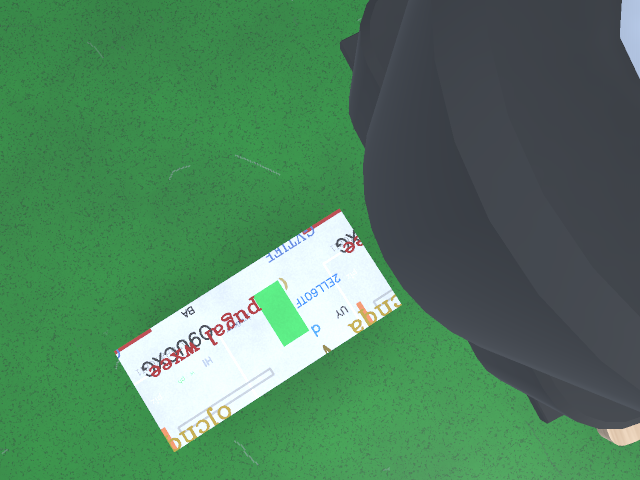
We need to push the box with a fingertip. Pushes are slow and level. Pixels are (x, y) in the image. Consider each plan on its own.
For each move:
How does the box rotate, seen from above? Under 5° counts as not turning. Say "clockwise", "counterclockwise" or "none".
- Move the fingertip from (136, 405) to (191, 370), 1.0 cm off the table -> none
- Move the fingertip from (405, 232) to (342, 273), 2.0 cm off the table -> none
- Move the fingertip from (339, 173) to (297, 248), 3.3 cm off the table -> clockwise
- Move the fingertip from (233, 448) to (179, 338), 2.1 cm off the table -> clockwise
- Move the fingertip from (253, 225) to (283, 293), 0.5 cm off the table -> clockwise
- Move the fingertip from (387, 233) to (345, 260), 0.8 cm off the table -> none
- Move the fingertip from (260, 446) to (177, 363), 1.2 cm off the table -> clockwise
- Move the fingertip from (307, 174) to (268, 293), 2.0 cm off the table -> clockwise
